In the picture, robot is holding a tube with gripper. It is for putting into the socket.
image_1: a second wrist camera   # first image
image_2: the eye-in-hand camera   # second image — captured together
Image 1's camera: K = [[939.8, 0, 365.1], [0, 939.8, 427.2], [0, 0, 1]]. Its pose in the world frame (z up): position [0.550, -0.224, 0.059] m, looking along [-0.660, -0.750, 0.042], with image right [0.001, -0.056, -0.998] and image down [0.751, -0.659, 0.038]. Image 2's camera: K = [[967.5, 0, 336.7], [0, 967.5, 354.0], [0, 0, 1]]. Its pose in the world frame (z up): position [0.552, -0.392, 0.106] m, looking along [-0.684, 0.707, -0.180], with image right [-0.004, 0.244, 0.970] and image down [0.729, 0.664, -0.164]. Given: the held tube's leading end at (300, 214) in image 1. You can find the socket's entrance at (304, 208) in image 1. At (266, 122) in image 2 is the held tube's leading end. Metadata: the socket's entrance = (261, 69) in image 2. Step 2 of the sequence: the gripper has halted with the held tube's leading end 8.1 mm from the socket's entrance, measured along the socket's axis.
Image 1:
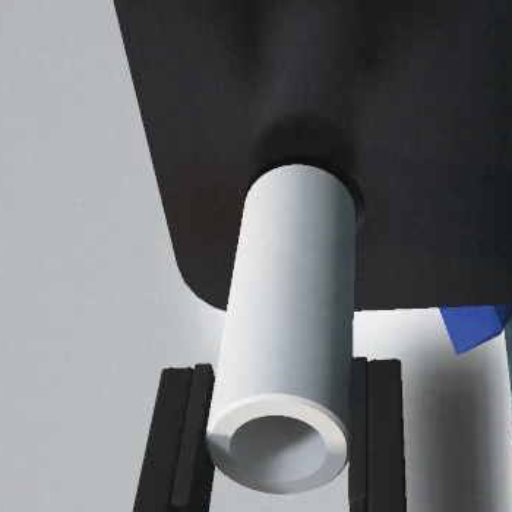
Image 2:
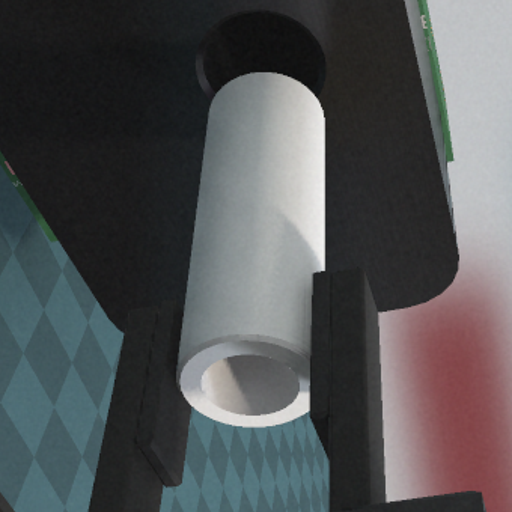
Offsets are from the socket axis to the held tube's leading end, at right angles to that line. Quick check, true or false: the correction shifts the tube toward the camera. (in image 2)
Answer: True
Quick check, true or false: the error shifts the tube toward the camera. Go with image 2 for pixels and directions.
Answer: False
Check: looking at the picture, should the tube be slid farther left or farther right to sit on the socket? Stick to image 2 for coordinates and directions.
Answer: Farther left
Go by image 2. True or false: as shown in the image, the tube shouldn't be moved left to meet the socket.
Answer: False
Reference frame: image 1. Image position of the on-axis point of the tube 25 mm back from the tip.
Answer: (291, 312)
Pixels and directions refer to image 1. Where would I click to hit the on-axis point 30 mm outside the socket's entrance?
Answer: (294, 321)
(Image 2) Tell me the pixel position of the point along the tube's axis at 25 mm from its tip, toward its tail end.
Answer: (259, 233)
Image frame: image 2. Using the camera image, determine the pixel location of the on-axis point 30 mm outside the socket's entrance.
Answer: (252, 196)
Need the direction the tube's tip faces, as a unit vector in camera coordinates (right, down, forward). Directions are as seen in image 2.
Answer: [-0.01, -0.77, 0.64]
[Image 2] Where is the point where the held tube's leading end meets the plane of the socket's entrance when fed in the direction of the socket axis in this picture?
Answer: (268, 90)
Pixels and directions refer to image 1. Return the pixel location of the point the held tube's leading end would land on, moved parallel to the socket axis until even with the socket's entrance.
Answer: (302, 187)
